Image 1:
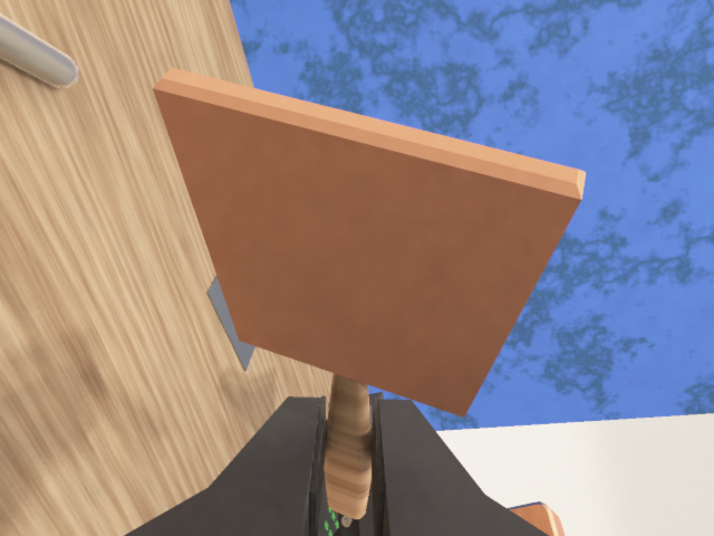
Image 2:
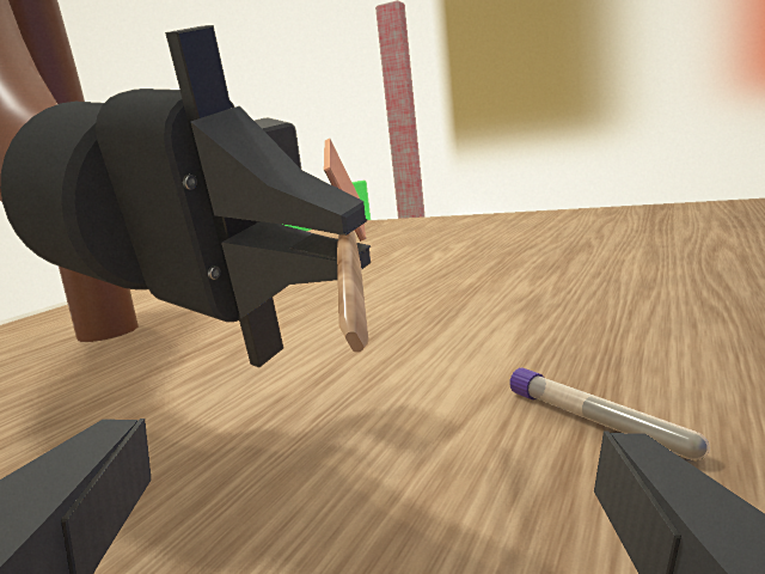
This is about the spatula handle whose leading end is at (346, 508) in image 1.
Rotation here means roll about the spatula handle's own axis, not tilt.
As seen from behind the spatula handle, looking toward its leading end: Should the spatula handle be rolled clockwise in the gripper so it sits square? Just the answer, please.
No
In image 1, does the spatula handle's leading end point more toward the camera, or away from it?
Away
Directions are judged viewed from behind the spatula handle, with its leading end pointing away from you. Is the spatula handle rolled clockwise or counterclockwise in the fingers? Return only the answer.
Clockwise
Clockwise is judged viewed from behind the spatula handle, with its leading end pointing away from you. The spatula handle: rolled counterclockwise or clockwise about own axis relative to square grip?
Clockwise
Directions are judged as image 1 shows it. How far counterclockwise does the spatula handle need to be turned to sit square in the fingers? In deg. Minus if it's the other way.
+18
